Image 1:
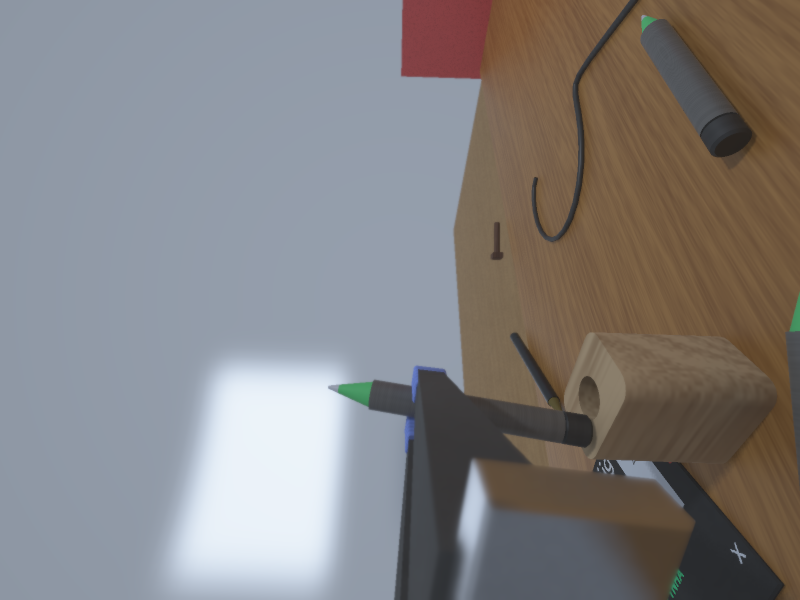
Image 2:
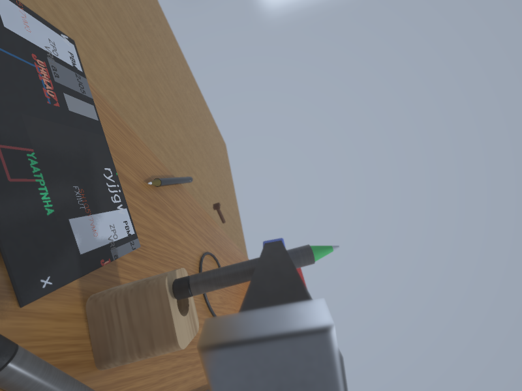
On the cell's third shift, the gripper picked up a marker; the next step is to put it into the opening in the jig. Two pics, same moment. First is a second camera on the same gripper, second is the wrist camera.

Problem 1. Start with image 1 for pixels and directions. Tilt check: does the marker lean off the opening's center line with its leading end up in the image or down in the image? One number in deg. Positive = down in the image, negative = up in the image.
8
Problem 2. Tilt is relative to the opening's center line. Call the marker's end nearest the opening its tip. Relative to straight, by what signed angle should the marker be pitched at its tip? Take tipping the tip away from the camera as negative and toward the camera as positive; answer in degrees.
-4°
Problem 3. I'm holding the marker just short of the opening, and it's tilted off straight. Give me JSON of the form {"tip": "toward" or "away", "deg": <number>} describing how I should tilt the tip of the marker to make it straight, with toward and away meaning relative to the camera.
{"tip": "away", "deg": 4}
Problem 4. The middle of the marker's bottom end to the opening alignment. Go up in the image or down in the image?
Up
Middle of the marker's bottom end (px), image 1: (587, 431)
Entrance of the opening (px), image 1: (588, 397)
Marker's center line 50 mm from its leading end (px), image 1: (448, 407)
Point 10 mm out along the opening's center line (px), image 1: (561, 396)
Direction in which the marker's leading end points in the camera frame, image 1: [0.98, 0.14, -0.11]
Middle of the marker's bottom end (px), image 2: (175, 290)
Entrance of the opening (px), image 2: (183, 301)
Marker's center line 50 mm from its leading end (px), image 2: (262, 266)
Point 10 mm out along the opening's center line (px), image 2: (199, 297)
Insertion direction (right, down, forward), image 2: [-0.96, 0.28, 0.05]
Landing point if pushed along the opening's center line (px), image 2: (173, 290)
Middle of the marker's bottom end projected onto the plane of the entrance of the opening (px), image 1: (590, 431)
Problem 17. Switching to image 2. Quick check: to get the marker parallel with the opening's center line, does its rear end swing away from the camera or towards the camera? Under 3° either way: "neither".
Towards
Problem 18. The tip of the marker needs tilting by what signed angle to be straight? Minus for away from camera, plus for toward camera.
-9°
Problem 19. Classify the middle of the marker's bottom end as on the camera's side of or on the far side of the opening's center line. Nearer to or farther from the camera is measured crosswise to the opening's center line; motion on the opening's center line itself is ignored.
Camera's side
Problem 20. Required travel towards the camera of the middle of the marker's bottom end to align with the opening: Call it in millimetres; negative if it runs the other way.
-9.2
